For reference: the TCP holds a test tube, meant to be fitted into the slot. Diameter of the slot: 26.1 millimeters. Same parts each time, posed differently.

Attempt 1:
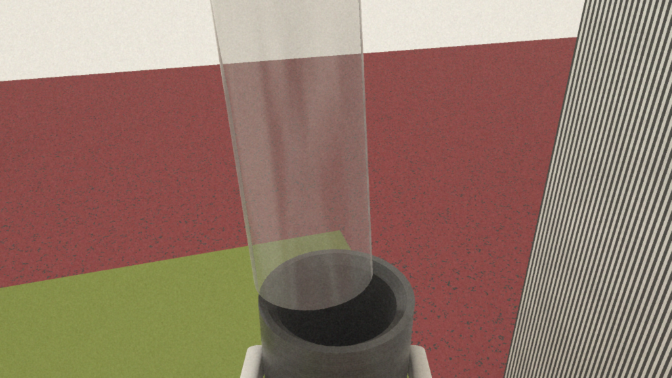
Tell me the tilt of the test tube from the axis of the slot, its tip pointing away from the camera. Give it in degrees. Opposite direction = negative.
-5
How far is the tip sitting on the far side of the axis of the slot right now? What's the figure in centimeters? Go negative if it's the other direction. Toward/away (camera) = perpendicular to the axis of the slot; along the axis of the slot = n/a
+0.26
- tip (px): (314, 277)
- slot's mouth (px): (336, 294)

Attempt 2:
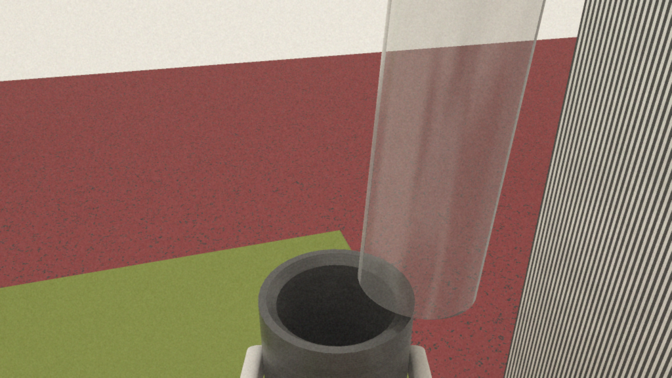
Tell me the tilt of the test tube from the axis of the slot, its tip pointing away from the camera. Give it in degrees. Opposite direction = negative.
-3
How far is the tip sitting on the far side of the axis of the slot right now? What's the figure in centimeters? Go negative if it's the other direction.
+0.40
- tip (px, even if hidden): (415, 284)
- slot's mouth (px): (336, 294)

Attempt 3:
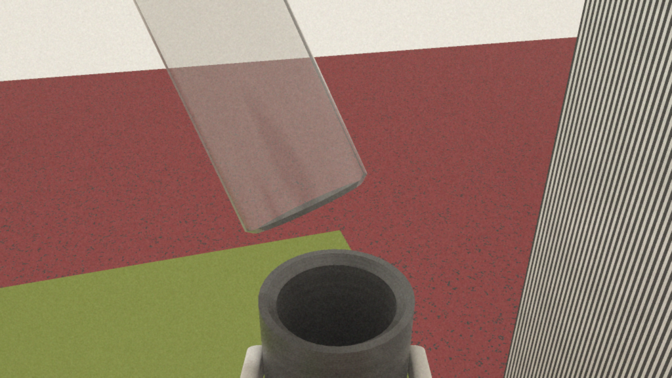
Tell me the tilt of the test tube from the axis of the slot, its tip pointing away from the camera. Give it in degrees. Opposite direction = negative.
-24
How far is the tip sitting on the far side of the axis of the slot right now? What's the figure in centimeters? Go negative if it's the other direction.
-0.13
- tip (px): (308, 206)
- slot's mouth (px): (336, 294)

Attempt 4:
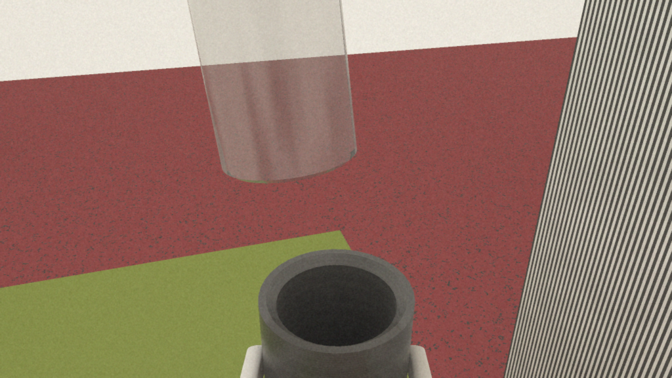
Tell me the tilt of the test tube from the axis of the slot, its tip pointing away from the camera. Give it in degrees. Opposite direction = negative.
-7
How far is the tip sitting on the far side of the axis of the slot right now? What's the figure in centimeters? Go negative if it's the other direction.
+0.27
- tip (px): (290, 160)
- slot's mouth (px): (336, 294)

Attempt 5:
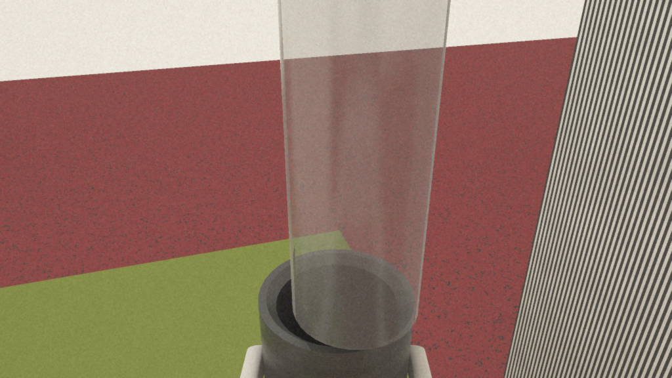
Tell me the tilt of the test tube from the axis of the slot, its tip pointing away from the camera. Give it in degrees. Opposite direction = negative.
0
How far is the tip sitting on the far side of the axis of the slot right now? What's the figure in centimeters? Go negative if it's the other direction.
-0.48
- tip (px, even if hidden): (355, 306)
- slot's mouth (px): (336, 294)

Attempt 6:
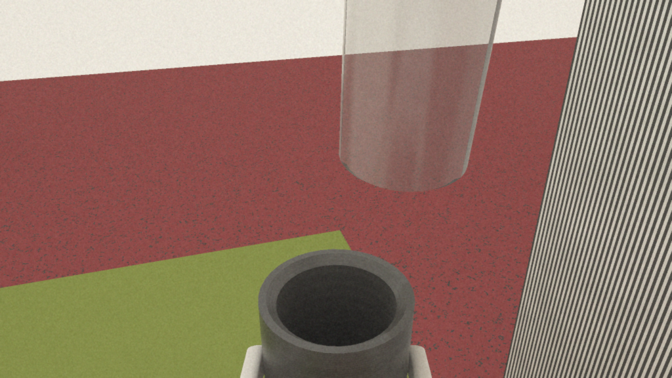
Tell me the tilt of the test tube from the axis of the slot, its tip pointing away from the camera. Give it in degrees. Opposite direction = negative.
+7
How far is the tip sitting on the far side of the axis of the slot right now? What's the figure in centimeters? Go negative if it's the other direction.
+0.86
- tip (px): (402, 158)
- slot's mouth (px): (336, 294)

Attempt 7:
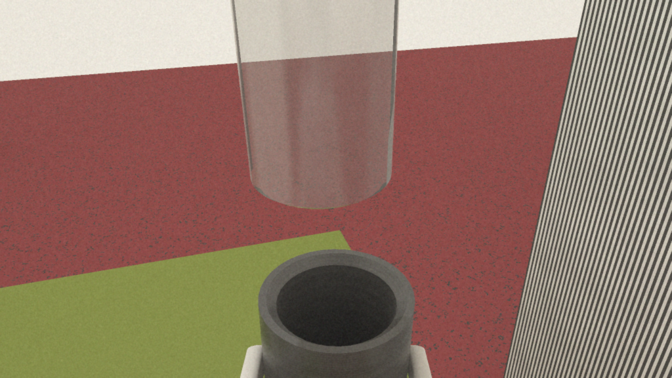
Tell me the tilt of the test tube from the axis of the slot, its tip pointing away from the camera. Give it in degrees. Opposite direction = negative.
+2
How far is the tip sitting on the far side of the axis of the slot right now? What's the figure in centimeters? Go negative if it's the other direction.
-0.20
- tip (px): (321, 175)
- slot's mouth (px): (336, 294)

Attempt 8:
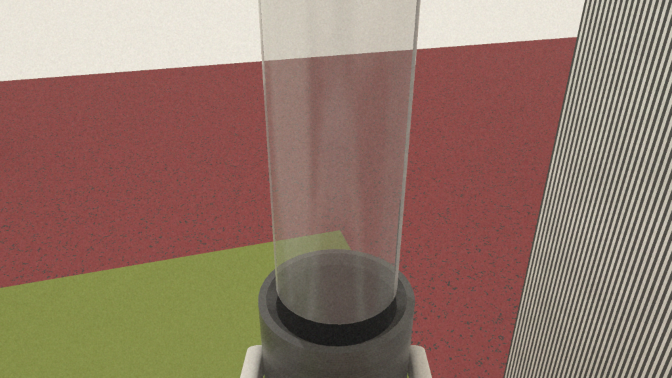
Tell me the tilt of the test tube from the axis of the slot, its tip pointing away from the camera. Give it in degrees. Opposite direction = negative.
0
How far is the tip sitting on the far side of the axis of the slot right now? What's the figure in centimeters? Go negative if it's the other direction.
0.00
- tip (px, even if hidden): (336, 285)
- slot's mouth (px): (336, 294)
